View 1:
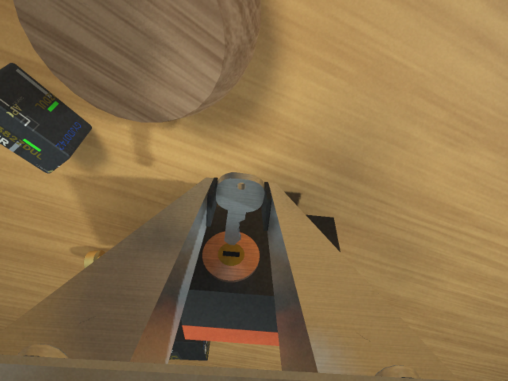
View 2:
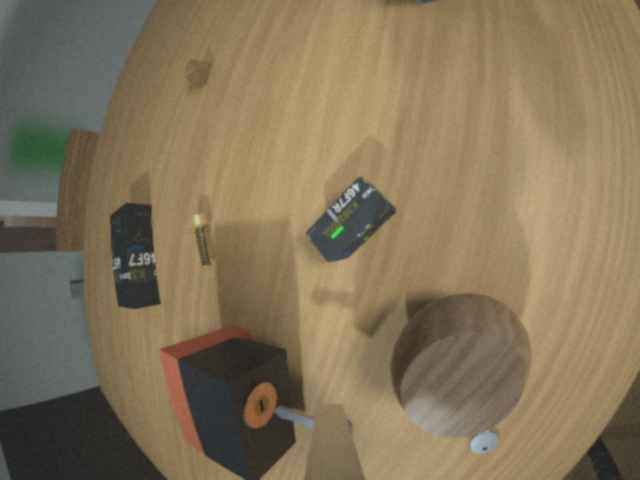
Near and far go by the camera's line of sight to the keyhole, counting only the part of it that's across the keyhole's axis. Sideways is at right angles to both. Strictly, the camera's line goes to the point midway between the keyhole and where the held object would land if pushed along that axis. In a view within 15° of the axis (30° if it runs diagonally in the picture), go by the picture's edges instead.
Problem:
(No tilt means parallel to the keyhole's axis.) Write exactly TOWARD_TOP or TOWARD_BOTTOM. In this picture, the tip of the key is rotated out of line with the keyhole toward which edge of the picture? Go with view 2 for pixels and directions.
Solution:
TOWARD_TOP
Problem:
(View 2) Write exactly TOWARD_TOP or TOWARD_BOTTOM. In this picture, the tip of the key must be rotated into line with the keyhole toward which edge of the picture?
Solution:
TOWARD_BOTTOM
